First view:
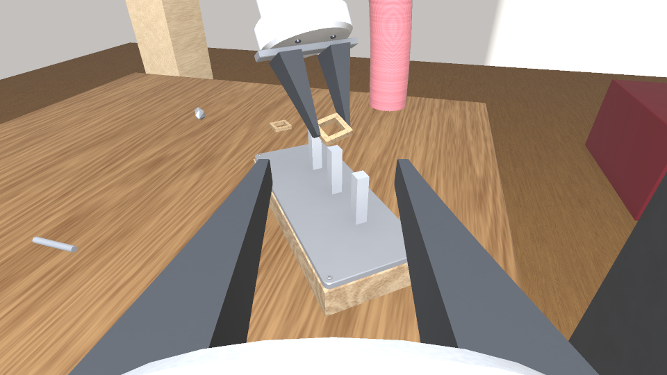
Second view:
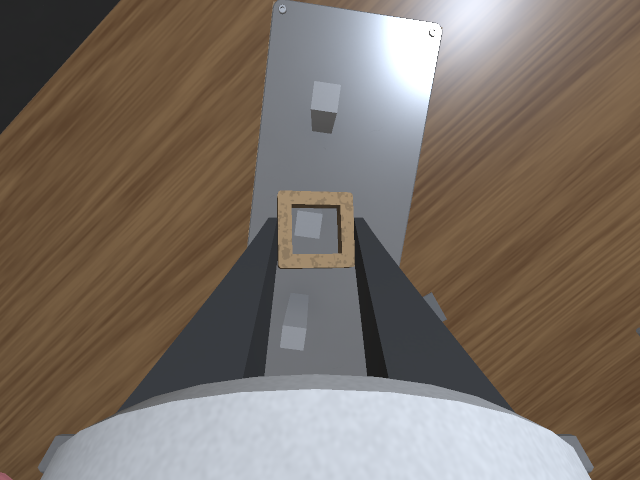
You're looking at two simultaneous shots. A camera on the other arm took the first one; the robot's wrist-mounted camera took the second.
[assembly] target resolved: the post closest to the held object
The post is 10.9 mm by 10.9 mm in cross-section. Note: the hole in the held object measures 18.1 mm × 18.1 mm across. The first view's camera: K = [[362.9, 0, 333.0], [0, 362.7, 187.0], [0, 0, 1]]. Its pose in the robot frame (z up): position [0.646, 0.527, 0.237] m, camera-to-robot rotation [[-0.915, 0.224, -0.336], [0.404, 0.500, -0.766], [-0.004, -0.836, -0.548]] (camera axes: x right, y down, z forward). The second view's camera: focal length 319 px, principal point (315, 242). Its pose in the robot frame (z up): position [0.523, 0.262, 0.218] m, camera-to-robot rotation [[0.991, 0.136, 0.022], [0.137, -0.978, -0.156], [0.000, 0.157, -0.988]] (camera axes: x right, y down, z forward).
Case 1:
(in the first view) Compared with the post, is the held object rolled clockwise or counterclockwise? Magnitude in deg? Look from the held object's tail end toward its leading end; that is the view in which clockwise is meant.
8° counterclockwise
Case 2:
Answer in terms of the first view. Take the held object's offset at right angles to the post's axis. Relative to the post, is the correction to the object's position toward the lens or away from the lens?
Away from the lens
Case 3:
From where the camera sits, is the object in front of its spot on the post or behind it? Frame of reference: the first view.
in front
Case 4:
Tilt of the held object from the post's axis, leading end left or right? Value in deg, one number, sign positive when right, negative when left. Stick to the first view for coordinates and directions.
0
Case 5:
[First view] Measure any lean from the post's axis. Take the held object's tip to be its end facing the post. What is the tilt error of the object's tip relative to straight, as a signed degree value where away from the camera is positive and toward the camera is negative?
+20°
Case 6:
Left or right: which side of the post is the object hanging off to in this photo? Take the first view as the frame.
left
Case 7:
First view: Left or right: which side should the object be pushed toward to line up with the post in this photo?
right
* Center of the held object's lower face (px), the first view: (331, 131)
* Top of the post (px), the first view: (334, 148)
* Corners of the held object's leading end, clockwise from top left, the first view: (310, 127), (336, 117), (352, 134), (326, 146)
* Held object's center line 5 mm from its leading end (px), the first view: (331, 127)
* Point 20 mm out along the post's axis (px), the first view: (334, 128)
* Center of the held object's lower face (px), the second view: (314, 231)
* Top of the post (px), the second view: (308, 224)
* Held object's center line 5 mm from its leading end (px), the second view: (316, 229)
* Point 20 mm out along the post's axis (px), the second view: (307, 230)
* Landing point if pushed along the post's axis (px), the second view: (314, 226)
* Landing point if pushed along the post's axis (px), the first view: (331, 148)
